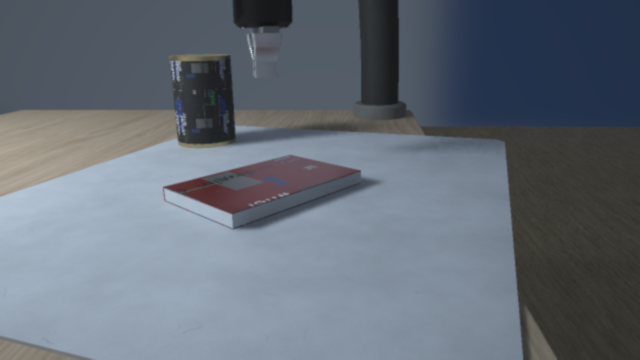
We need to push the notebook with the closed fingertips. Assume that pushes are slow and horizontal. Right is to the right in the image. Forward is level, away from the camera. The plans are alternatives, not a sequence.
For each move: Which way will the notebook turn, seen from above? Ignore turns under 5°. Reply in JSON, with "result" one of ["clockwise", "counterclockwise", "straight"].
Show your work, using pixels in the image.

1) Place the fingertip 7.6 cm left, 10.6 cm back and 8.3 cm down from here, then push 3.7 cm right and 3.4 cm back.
Center of mass: (266, 185)
Path: (171, 183) to (203, 195)
Looking along the push, its line passes 5.6 cm right of the center of mass.
Pushing on the right turns it counterclockwise.
Answer: {"result": "counterclockwise"}

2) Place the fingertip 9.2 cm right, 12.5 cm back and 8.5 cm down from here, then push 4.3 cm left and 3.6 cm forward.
Center of mass: (266, 185)
Path: (362, 189) to (312, 177)
Looking along the push, its line passes 4.1 cm right of the center of mass.
Pushing on the right turns it counterclockwise.
Answer: {"result": "counterclockwise"}
